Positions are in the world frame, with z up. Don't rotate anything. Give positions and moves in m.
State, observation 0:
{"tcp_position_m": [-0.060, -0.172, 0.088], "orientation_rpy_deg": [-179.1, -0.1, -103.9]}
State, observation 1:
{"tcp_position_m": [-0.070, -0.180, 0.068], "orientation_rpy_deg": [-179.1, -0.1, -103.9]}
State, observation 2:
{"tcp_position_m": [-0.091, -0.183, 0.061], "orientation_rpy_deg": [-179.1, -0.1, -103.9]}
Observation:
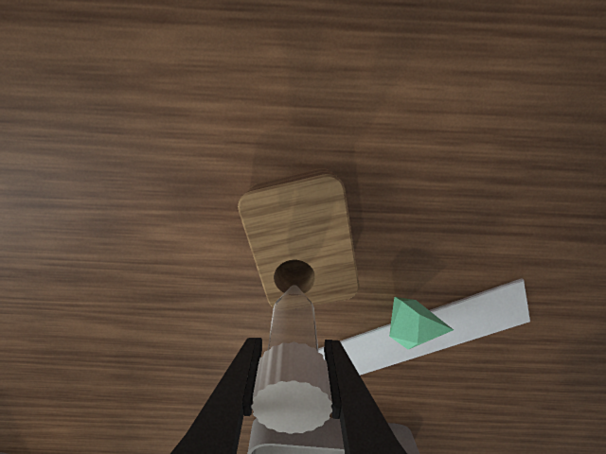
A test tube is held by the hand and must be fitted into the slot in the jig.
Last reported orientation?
[-179.1, -0.1, -103.9]
